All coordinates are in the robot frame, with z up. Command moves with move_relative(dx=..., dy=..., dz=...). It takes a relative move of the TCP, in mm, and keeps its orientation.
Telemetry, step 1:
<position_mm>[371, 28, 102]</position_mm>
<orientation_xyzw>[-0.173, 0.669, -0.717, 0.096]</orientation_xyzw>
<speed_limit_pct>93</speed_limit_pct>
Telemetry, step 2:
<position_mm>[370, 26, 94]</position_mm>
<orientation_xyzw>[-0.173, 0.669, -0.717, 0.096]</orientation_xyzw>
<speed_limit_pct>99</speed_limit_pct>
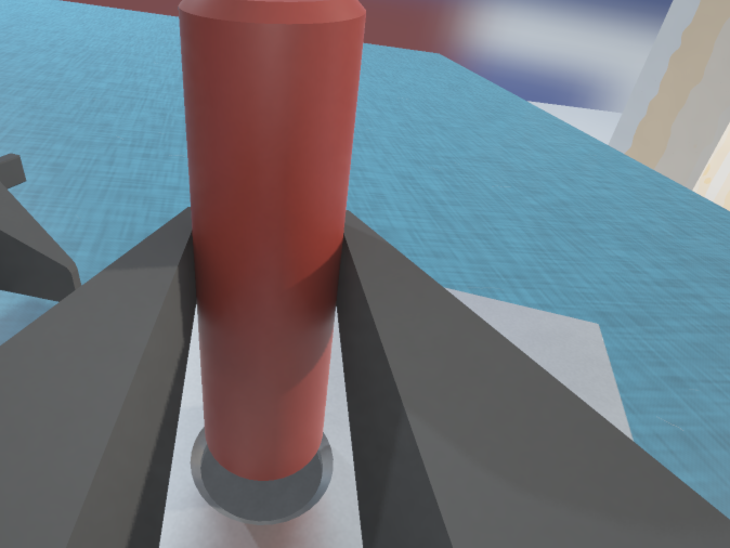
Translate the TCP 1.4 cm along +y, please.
move_relative(dx=0, dy=14, dz=0)
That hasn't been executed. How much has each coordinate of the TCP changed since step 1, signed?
[-1, -2, -8]
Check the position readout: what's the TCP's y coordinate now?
26 mm
